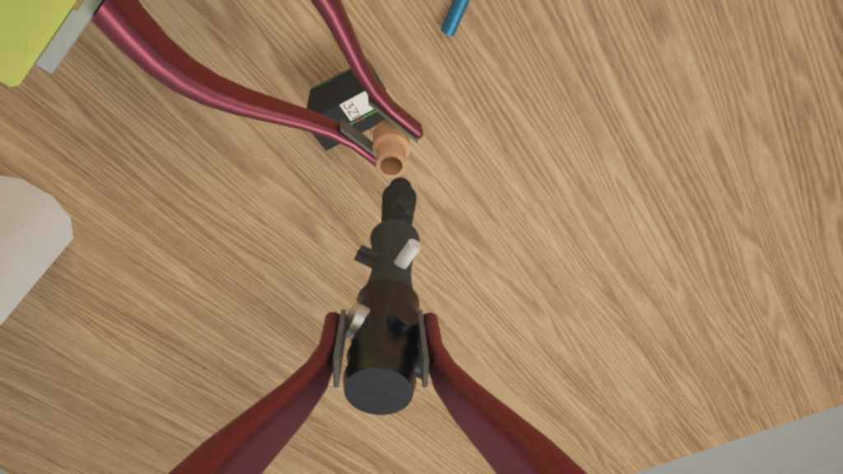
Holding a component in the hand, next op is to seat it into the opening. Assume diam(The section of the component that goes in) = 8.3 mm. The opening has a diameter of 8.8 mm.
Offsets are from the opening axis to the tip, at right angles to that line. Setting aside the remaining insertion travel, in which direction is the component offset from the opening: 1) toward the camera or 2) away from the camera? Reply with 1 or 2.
2
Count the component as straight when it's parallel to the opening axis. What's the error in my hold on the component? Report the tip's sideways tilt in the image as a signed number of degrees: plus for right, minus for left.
3.7°
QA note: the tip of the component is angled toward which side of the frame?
Right
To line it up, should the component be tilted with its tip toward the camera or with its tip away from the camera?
Tilt it 8.2° with its tip toward the camera.
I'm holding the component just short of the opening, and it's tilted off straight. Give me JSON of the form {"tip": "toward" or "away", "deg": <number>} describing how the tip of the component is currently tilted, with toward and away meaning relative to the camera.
{"tip": "away", "deg": 8.2}
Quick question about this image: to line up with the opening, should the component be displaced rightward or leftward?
It should be displaced leftward.
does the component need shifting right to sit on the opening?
no
